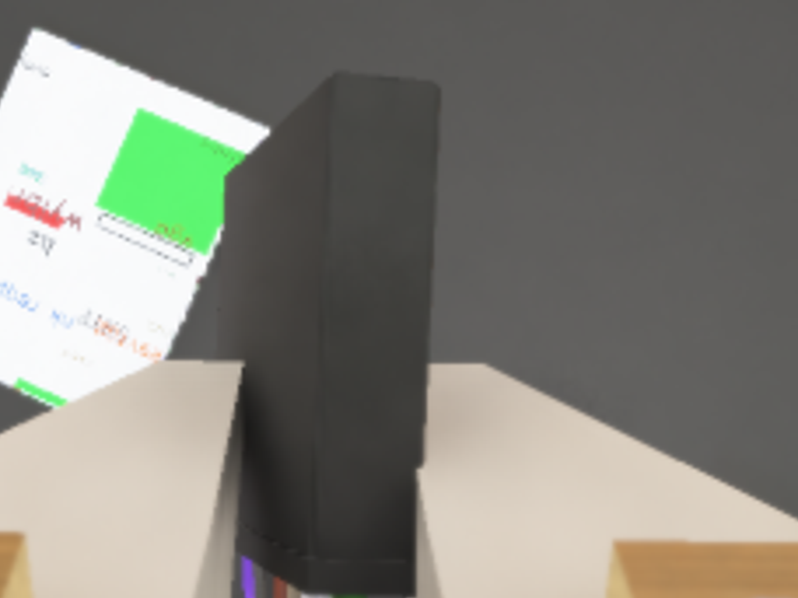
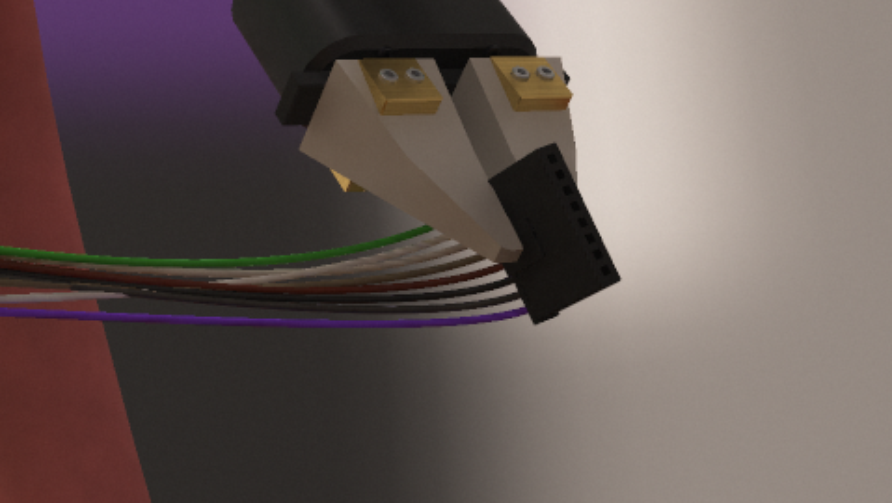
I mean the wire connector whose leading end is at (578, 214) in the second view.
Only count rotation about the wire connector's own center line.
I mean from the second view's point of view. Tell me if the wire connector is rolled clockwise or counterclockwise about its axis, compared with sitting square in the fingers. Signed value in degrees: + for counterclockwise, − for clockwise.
14
